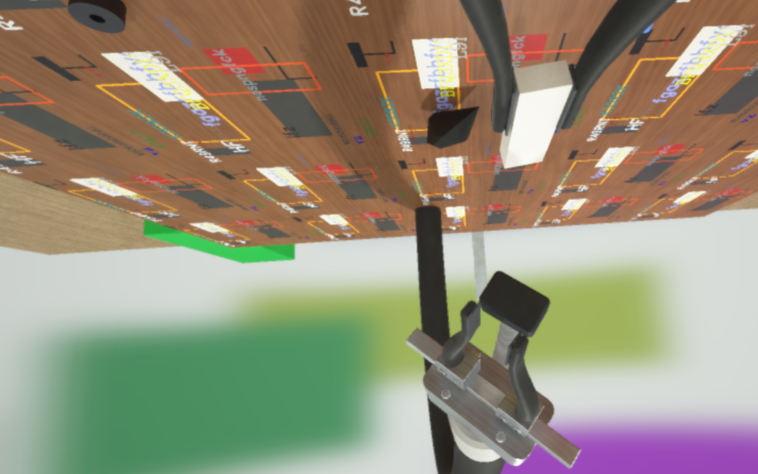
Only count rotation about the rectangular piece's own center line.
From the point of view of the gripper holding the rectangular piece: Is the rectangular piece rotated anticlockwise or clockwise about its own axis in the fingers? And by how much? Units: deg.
anticlockwise, 8°
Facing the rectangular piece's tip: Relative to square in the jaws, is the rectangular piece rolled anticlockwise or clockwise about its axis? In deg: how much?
clockwise, 8°
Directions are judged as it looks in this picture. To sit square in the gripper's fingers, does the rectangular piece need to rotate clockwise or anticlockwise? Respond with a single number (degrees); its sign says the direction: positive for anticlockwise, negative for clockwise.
-8
